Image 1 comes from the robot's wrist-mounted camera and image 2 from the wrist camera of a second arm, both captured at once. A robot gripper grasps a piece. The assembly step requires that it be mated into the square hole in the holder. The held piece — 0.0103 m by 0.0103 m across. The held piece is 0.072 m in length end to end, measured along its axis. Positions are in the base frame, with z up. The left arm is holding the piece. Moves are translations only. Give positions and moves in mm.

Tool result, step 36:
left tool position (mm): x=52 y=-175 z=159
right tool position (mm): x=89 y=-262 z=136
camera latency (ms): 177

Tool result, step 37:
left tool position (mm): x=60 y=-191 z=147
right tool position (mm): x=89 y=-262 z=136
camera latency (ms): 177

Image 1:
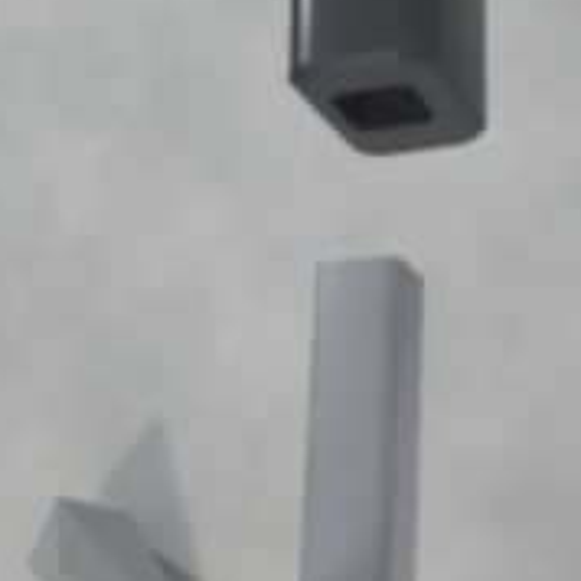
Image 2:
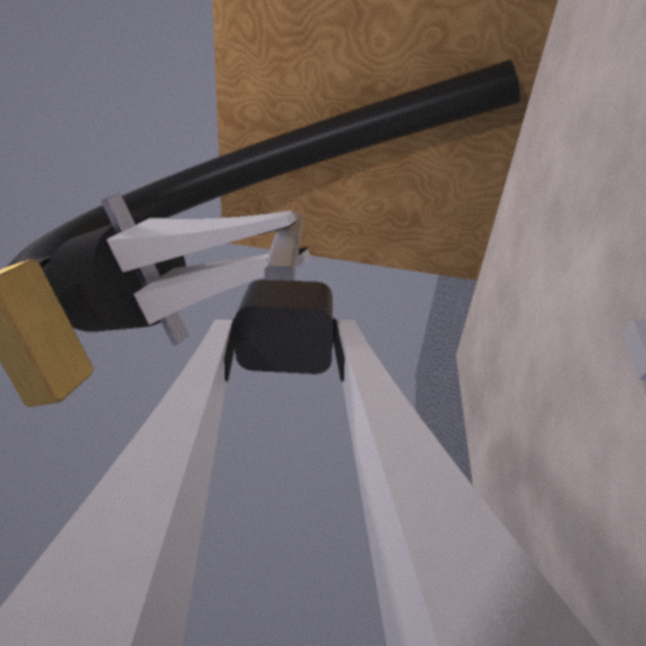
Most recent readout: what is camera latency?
177 ms
